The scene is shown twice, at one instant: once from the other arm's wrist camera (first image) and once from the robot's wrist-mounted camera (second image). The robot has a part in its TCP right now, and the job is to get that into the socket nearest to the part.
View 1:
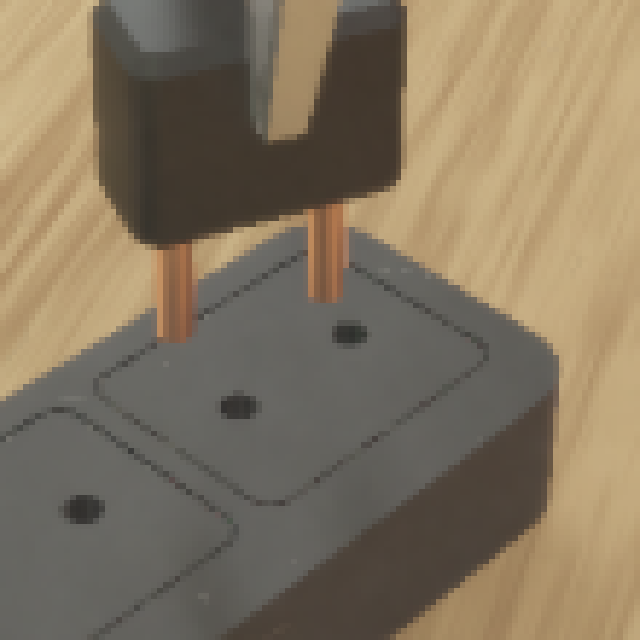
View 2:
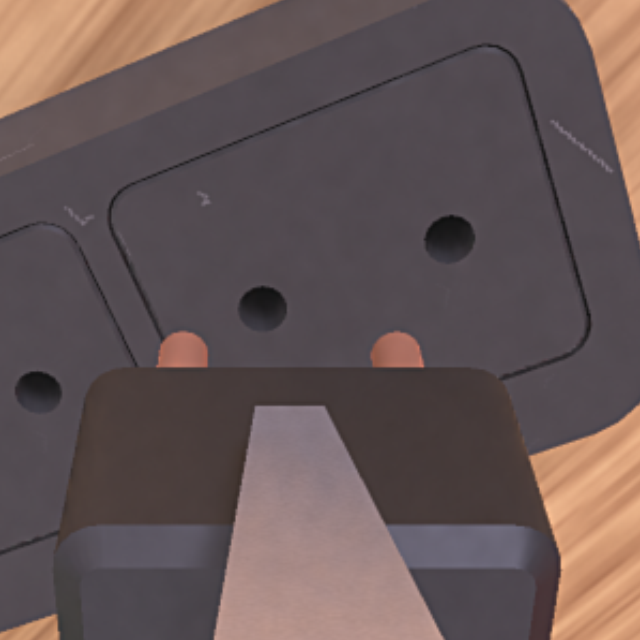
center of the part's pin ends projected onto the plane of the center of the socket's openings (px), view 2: (286, 295)
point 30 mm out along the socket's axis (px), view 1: (296, 172)
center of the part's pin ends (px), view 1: (251, 314)
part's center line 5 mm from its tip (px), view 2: (290, 377)
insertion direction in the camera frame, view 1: [-0.07, 0.83, 0.55]
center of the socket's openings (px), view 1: (295, 369)
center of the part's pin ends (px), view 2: (289, 351)
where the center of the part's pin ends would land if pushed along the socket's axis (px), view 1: (252, 394)

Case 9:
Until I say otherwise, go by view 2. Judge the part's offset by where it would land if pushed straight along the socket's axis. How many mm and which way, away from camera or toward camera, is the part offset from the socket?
1 mm away from the camera.

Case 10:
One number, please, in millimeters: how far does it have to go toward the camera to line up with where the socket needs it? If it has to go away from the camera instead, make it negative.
+1 mm
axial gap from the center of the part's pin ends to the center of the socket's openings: 1.2 cm

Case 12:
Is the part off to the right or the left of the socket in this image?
The left
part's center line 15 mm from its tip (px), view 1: (251, 212)
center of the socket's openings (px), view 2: (354, 275)
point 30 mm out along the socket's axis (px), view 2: (377, 425)

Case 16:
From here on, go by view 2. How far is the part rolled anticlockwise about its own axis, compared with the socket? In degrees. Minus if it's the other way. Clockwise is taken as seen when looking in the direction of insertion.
-22

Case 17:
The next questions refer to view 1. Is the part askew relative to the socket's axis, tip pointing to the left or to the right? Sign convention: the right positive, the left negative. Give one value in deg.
0
